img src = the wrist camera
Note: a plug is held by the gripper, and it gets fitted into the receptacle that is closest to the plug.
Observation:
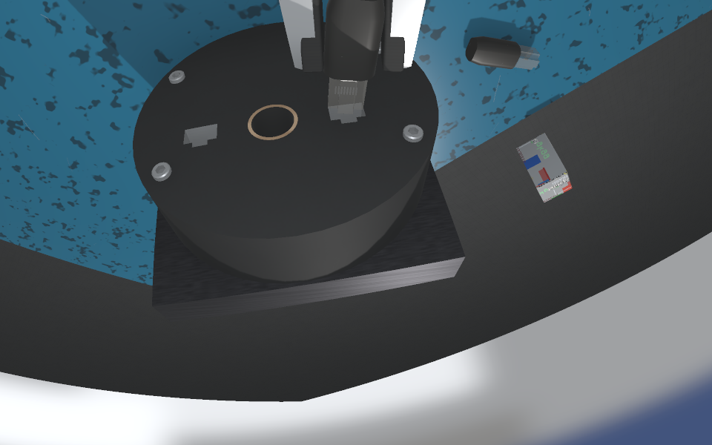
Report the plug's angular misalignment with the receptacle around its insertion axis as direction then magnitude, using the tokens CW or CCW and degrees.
CW 10
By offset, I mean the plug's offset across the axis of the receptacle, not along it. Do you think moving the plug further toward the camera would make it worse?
Yes
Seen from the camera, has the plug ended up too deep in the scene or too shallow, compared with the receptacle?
Too shallow
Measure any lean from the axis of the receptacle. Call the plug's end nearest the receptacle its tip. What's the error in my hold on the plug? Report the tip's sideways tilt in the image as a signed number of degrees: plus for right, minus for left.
-5°
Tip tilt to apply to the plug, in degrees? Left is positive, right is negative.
-5°
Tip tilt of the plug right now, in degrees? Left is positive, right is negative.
+5°
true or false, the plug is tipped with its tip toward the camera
false
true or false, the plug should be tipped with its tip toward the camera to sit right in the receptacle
true
